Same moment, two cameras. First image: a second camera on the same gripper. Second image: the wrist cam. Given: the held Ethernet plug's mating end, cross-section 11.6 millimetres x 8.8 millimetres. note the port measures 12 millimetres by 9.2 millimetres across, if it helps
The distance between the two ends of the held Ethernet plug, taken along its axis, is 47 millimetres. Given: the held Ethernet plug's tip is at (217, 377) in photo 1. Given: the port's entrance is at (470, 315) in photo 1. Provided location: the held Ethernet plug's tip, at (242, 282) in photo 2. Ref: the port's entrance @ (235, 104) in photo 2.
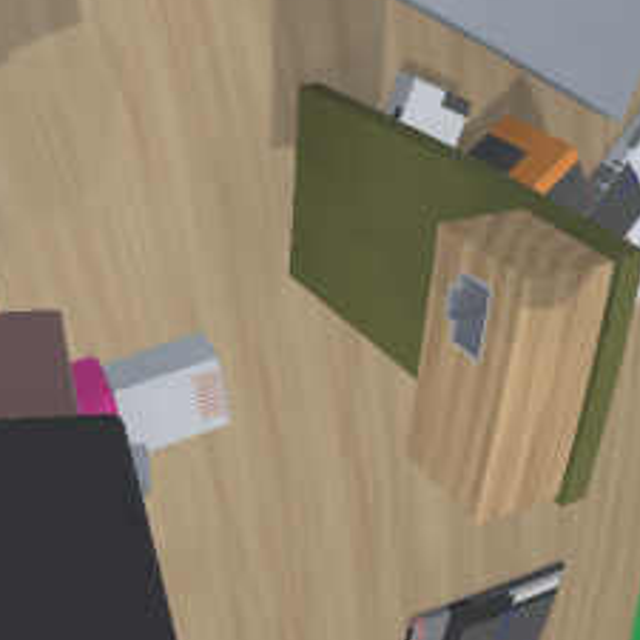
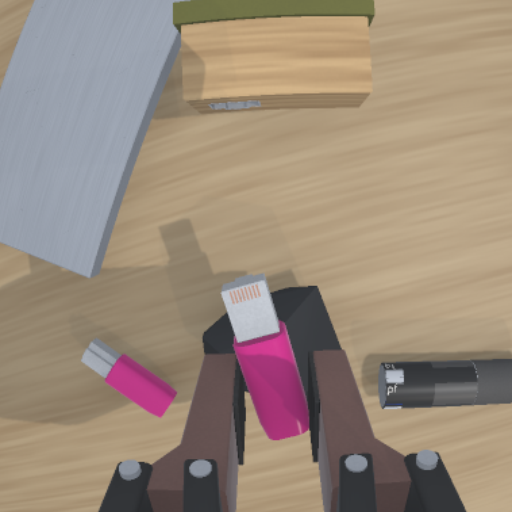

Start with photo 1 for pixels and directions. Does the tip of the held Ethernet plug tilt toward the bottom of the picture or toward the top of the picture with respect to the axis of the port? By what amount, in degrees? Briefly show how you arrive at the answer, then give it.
Tip at (217, 377)
10 mm back along its center line: (148, 400)
If it were straight, that would be at (150, 392)
The difference has a component of 7.9 px toward the bottom of the picture
At about 7.42 px/mm, that's 7.9 / 7.42 = 1.1 mm
Its tail end leans asin(1.1 / 10) = 6° that way, so its tip points toward the top of the picture
Answer: Up, 6°
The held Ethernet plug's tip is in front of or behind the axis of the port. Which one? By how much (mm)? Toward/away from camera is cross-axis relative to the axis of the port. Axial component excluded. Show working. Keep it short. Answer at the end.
Photo 1: tip at (217, 377), port at (470, 315)
Photo 2: tip at (242, 282), port at (235, 104)
Let g be the gap along the axis, d the offset away from photo 1's camera, and s the offset downward in photo 1
s ≈ 0.6 mm
In photo 1 it looks 35.6 mm out along the axis: 0.79 g + 0.62 d = 35.6
In photo 2 it looks -0.2 mm across the axis (right is positive): 0.64 d + 0.77 s = -0.2
Solving: g = 45.9 mm, d = -1.0 mm
Answer: In front, 1.0 mm
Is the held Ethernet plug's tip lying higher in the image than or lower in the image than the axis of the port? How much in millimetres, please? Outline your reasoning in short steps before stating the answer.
Tip at (217, 377), port at (470, 315)
Gap along the axis ≈ 46.2 mm
Pushed straight in, it lands at (475, 318)
Its miss has a component of 3.7 px toward the bottom of the picture
Scale that way ≈ 6.45 px/mm
Offset = 3.7 / 6.45 = 0.6 mm
Answer: Lower, 0.6 mm
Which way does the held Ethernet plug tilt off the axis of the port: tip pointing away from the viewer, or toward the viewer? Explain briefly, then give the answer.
If it were straight, the held Ethernet plug would be seen about 66° from end-on
It's seen about 80° from end-on
Its tail end leans 80 - 66 = 14° away from the viewer, so its tip points toward the viewer
Answer: Toward
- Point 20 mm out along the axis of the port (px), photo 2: (238, 181)
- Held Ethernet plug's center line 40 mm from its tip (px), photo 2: (282, 408)
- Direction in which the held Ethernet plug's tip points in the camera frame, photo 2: [-0.27, -0.88, -0.40]
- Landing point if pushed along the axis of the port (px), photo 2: (234, 104)
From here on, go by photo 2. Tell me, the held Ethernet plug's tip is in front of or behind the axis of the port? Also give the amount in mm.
In front, 1.2 mm
